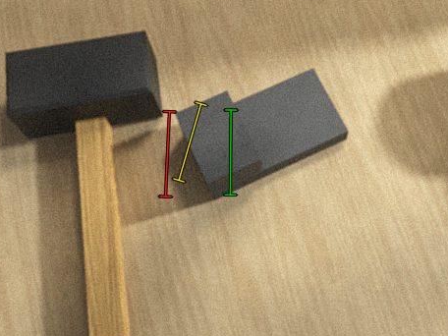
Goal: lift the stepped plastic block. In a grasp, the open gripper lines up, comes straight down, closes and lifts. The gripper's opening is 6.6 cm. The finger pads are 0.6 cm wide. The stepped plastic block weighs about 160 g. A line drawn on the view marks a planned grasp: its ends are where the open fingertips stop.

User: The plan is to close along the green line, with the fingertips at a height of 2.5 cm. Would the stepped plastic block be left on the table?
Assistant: Yes.
